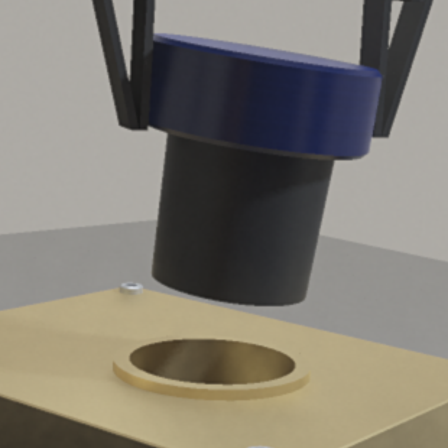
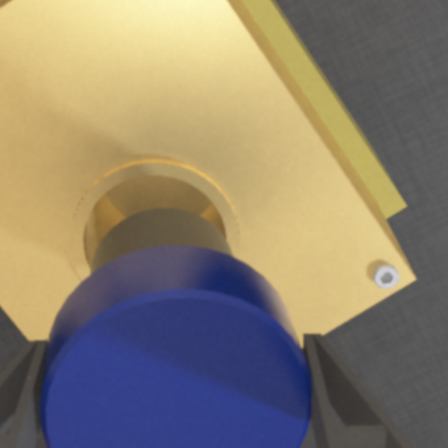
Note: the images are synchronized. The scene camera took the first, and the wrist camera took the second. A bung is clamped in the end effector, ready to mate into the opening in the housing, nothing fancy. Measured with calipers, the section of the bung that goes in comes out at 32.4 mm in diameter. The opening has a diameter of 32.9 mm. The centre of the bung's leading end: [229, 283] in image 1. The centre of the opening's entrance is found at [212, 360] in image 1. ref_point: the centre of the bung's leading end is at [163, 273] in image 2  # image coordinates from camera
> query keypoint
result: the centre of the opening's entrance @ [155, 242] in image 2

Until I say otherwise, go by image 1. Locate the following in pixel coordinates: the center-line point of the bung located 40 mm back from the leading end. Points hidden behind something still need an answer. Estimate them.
[261, 83]

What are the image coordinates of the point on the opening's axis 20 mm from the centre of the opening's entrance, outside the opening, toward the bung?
[218, 260]

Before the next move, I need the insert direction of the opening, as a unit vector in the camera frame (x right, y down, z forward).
[-0.07, 0.99, 0.11]

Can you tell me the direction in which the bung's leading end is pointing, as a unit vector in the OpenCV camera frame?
[-0.16, 0.98, 0.12]

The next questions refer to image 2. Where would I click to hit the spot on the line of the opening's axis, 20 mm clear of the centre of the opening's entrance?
[151, 283]

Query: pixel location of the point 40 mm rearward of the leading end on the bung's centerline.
[176, 390]

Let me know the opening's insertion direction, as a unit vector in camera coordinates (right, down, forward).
[-0.01, -0.26, 0.96]

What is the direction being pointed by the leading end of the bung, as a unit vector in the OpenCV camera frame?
[-0.09, -0.31, 0.95]

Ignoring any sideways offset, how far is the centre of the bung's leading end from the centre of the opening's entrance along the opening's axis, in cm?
1.5 cm

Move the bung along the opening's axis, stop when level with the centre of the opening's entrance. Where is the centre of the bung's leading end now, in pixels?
[165, 243]

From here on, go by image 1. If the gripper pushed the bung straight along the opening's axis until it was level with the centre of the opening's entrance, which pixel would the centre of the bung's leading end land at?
[224, 359]

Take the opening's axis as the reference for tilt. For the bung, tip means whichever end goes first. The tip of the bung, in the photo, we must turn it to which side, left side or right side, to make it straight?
right

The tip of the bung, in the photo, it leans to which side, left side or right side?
left

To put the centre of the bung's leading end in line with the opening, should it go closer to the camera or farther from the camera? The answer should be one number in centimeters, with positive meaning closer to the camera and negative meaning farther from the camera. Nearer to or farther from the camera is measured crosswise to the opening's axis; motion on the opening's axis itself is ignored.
+0.1

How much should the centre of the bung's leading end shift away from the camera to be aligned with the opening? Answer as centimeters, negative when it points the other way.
-0.1

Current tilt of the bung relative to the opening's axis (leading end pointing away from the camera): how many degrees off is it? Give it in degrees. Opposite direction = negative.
+1

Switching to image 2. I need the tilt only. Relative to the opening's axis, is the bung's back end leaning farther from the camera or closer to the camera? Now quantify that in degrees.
farther, 3 degrees
